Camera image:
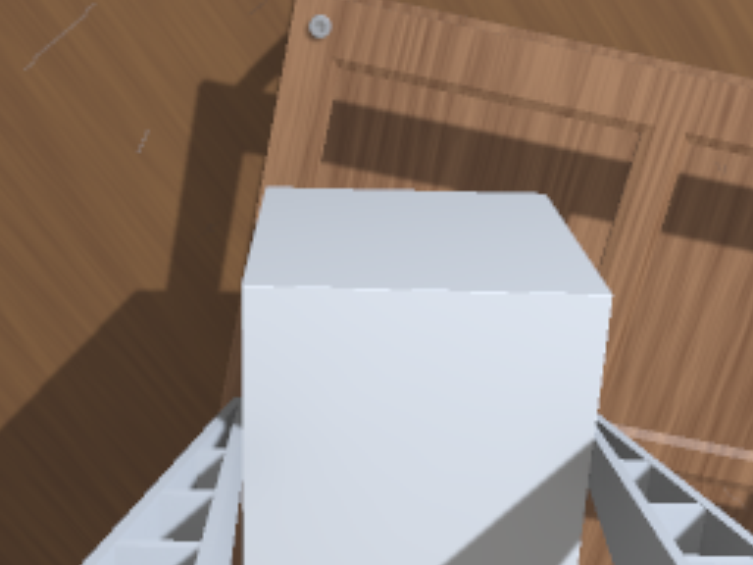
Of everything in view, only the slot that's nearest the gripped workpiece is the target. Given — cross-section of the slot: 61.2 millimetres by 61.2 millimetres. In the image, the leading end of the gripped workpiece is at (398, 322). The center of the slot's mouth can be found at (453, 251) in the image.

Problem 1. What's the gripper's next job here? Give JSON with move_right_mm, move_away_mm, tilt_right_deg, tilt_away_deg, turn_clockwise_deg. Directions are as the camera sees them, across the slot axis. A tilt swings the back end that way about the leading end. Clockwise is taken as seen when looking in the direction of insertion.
{"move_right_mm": 14.1, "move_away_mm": -8.4, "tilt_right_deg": 0, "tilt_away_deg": 0, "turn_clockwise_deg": 10}
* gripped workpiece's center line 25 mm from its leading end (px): (404, 367)
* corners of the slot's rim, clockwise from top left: (339, 69), (642, 134), (555, 413), (280, 359)
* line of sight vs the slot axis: 16 degrees
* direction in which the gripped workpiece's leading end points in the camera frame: [0.02, -0.42, 0.91]
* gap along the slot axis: 11.7 mm
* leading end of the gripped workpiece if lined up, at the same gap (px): (458, 267)
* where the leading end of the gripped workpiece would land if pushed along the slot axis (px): (396, 304)
